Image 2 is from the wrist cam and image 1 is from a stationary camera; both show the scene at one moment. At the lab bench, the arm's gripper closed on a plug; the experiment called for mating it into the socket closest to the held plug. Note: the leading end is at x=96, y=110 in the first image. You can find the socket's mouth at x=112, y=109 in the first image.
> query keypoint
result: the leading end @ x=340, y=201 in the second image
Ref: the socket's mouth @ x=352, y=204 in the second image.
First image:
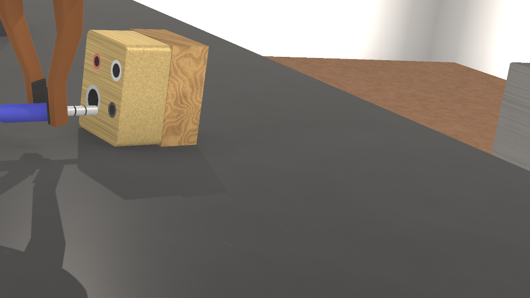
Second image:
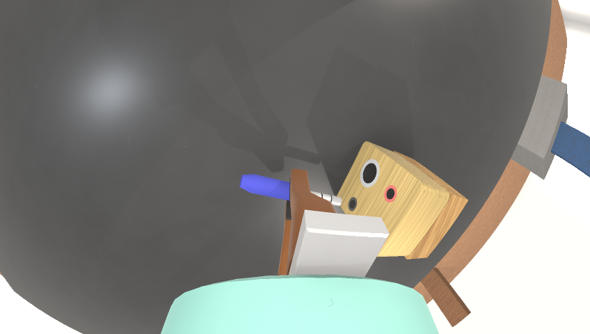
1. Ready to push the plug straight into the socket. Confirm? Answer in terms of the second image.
Yes. It's lined up and straight, so slide it straight in.
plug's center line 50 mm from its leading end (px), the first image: x=25, y=112
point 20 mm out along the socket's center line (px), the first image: x=85, y=110
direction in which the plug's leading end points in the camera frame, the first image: [0.79, -0.06, 0.61]
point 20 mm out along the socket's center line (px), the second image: x=330, y=199
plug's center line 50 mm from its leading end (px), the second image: x=273, y=188
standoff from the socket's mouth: 11 mm
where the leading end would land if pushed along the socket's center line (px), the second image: x=352, y=204
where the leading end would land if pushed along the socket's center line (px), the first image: x=112, y=109
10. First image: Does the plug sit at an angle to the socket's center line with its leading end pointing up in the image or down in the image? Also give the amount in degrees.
0 degrees
